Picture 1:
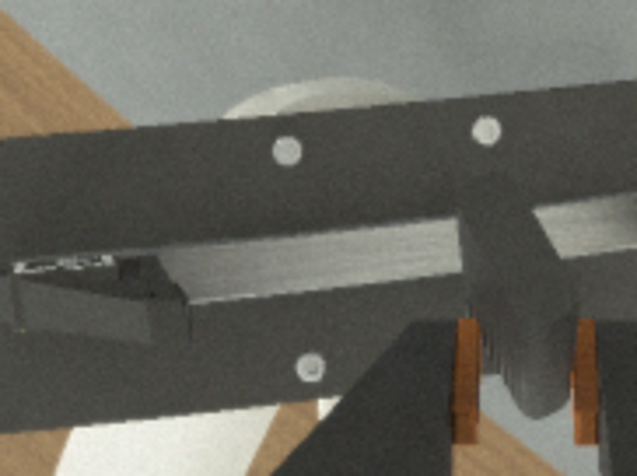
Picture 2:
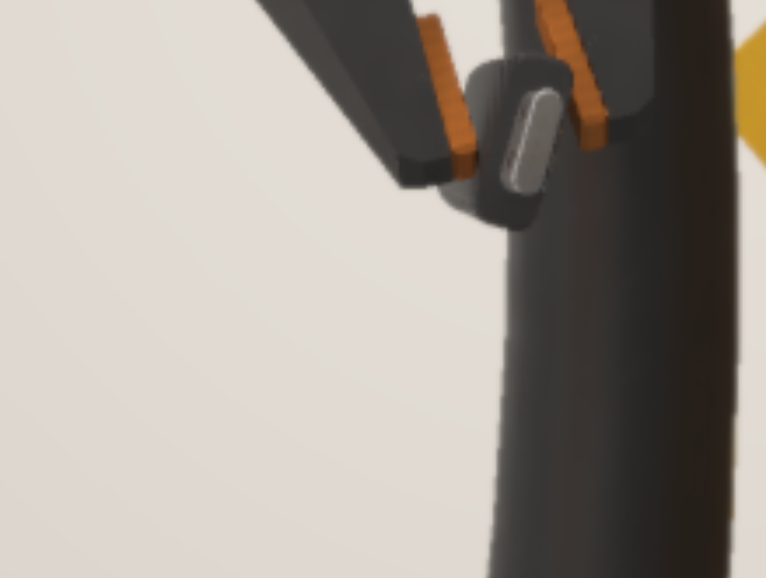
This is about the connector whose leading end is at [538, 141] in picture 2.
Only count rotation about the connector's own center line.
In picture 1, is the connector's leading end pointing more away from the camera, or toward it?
away
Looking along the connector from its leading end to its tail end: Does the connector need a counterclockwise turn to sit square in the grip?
yes
